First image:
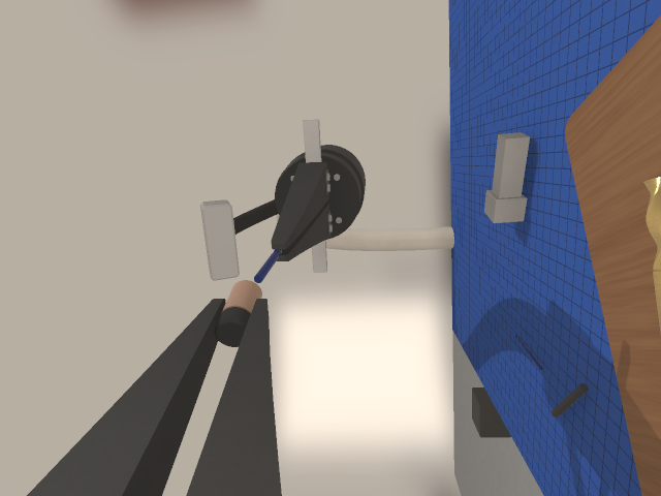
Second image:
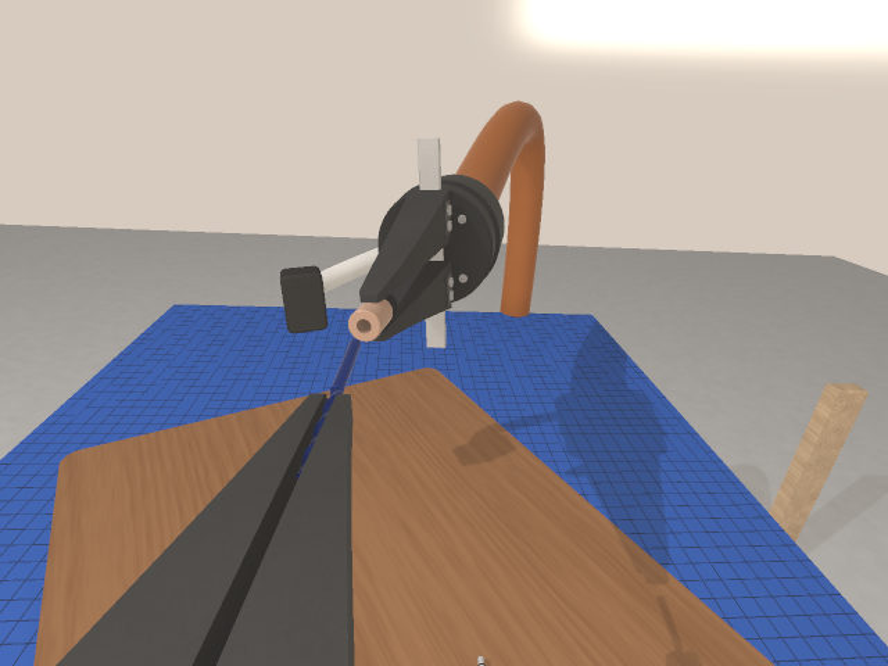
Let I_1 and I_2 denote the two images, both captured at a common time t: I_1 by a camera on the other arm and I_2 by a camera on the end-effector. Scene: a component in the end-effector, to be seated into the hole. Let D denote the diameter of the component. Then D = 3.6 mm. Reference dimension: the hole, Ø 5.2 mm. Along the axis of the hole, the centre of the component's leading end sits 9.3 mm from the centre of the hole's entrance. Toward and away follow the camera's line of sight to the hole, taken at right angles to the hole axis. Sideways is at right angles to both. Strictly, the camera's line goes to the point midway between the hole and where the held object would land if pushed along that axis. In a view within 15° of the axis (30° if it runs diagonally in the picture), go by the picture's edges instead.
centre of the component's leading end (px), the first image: (258, 279)
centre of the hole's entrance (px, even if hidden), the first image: (247, 292)
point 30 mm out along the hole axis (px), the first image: (260, 254)
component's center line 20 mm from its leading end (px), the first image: (271, 261)
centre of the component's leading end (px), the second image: (355, 343)
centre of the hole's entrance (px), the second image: (363, 326)
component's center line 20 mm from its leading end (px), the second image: (342, 376)
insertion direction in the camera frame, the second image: [0.16, -0.35, 0.92]
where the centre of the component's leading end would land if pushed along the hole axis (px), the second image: (364, 333)
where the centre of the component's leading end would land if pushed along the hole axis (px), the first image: (253, 292)
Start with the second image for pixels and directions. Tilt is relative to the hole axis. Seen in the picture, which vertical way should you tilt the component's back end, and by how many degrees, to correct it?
Up, 6°
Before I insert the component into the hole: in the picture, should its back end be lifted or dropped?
Lifted
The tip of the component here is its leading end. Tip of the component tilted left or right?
Left
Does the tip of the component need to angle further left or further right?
Further right
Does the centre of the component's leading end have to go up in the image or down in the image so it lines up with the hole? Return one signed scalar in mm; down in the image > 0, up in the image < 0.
-2
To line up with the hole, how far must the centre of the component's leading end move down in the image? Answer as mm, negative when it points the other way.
-2
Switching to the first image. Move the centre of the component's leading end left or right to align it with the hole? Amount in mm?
2 mm left
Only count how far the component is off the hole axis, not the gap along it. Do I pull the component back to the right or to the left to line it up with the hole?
left
